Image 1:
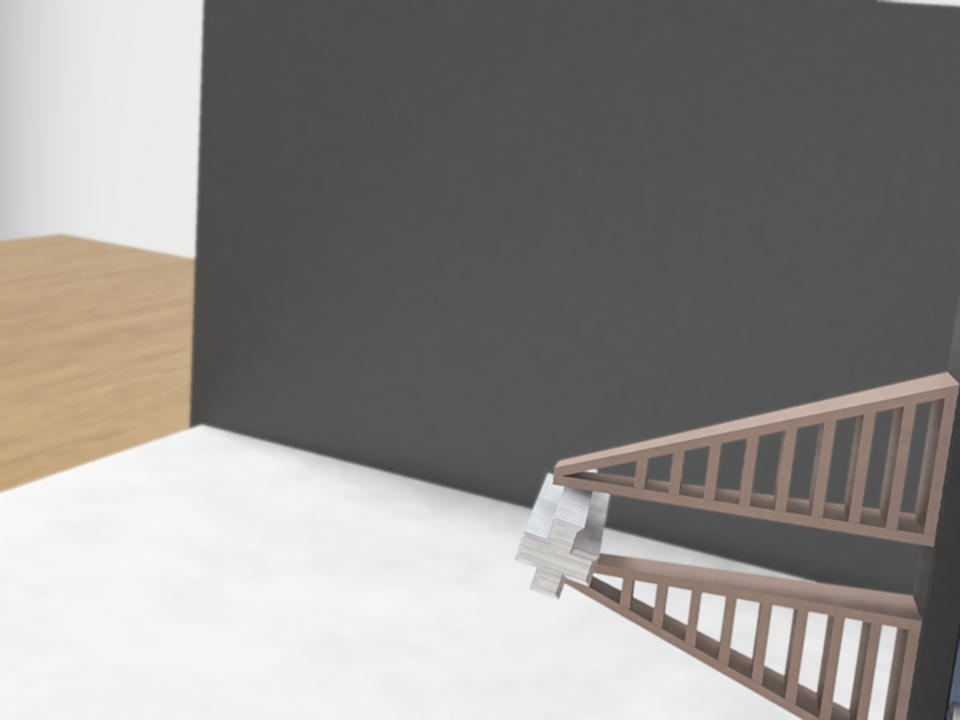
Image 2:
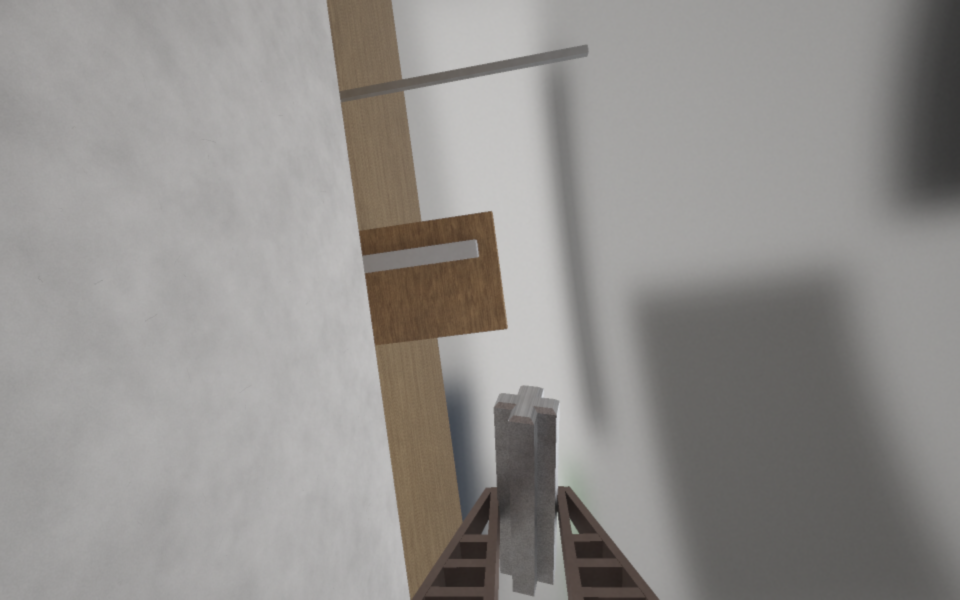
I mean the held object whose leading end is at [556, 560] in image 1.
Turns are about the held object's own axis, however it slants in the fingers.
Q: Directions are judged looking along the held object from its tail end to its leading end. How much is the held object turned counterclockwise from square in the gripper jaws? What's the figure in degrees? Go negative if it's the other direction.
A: 12.3
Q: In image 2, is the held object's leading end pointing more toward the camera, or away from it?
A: Toward
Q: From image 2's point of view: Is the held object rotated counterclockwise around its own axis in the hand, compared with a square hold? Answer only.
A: No
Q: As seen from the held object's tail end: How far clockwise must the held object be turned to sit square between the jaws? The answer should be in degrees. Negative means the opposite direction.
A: 12.3
